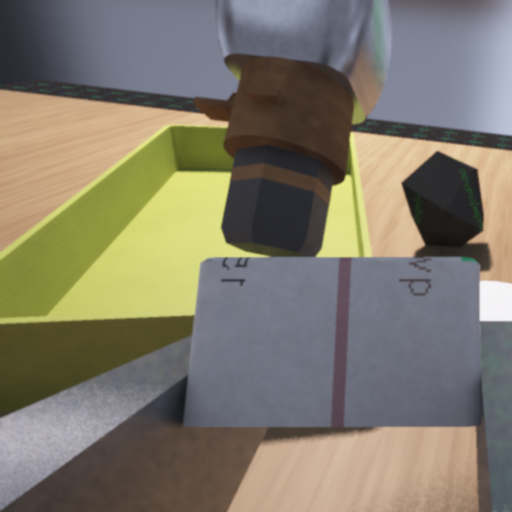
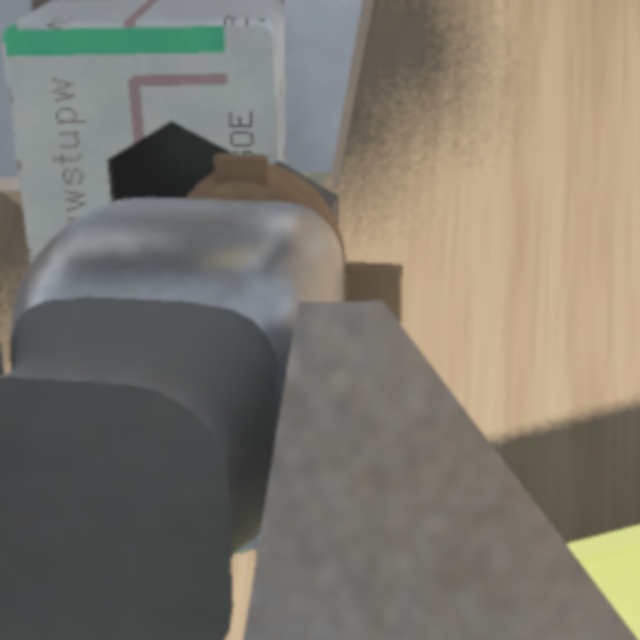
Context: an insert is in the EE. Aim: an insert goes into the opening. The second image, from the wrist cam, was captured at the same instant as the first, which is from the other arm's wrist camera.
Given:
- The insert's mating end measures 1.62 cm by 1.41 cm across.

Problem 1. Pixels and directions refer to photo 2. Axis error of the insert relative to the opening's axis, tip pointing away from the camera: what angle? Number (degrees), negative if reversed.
1
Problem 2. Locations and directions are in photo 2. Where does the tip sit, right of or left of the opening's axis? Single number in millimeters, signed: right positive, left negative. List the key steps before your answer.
Tip at [284, 220], opening at [176, 195]
Gap along the axis ≈ 6.8 mm
Pushed straight in, it lands at [287, 201]
Its miss has a component of 107.4 px right
Scale that way ≈ 7.84 px/mm
Offset = 107.4 / 7.84 = 13.7 mm
Answer: 13.7
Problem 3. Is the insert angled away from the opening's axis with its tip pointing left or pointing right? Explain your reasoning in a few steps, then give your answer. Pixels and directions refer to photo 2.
Tip at [284, 220]
50 mm back along its center line: [164, 402]
If it were straight, that would be at [247, 439]
The difference has a component of 90.9 px left
At about 12.71 px/mm, that's 90.9 / 12.71 = 7.2 mm
Its rear end leans asin(7.2 / 50) = 8° that way, so its tip points right
Answer: right
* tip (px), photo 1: [271, 252]
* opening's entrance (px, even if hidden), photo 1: [352, 290]
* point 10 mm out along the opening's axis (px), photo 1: [354, 231]
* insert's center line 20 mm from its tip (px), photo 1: [291, 139]
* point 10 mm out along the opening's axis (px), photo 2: [164, 222]
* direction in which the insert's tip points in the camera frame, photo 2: [0.14, -0.29, 0.95]
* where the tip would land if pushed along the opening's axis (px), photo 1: [268, 292]
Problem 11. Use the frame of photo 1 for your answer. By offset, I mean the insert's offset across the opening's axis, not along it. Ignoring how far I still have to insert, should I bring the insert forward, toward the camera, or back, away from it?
I should bring it forward.
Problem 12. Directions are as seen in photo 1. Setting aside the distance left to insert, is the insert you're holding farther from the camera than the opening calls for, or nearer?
Farther
